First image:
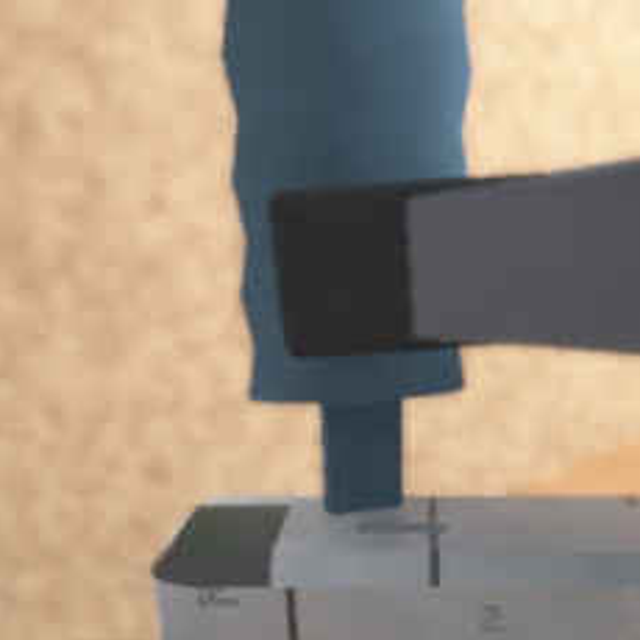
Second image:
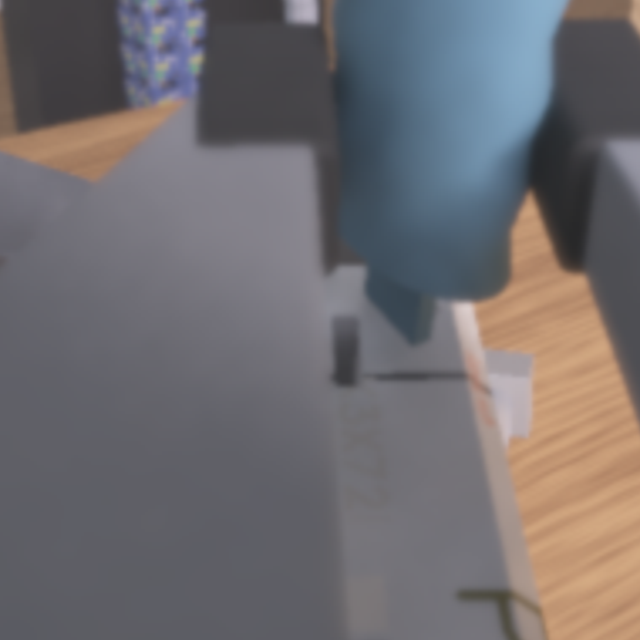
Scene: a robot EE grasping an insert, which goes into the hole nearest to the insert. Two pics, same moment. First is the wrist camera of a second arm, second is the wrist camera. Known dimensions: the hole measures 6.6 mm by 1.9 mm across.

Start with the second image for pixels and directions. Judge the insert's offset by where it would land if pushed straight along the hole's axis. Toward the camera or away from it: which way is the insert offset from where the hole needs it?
Away
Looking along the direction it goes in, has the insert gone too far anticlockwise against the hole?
Yes
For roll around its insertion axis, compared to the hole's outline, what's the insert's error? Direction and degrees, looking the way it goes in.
Counterclockwise 30°
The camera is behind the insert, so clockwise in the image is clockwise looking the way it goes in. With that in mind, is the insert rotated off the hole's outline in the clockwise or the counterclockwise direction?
It's rotated off in the counterclockwise direction.
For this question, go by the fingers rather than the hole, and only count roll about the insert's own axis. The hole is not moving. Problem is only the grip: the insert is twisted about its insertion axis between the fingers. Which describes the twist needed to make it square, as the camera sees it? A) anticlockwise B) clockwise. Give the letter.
B
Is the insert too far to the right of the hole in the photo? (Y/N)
Y
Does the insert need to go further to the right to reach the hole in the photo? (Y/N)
N
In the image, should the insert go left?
Yes
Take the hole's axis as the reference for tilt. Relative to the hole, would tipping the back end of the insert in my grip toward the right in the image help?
No
